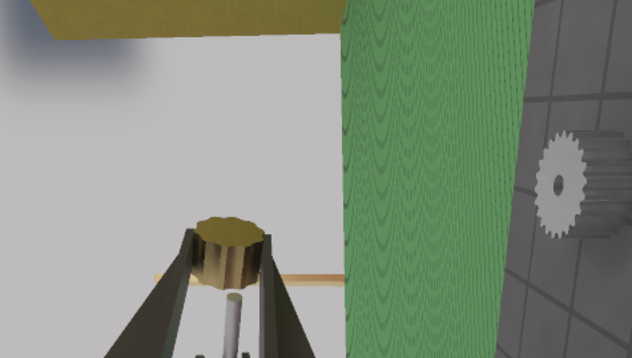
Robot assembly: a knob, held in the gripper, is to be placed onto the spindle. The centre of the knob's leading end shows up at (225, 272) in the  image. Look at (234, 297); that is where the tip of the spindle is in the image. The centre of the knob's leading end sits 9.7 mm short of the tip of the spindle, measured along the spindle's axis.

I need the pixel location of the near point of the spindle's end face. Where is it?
(234, 301)

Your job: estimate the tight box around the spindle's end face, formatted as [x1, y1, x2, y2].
[226, 292, 242, 301]

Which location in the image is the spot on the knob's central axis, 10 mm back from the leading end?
(228, 244)

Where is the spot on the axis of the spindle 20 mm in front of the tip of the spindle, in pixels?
(238, 244)

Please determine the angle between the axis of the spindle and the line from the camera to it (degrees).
55 degrees

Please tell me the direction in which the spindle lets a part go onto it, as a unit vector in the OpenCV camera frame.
[-0.05, 0.83, 0.56]

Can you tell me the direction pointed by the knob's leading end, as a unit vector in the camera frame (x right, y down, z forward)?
[-0.09, 0.86, 0.50]

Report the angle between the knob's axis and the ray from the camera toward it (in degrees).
61 degrees

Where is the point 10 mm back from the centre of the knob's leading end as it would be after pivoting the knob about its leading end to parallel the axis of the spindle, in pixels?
(226, 245)

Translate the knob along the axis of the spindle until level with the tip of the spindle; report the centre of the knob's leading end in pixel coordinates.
(223, 297)

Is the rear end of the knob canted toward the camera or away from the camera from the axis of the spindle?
away

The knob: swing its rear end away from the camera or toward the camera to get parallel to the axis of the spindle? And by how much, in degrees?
toward, 4 degrees
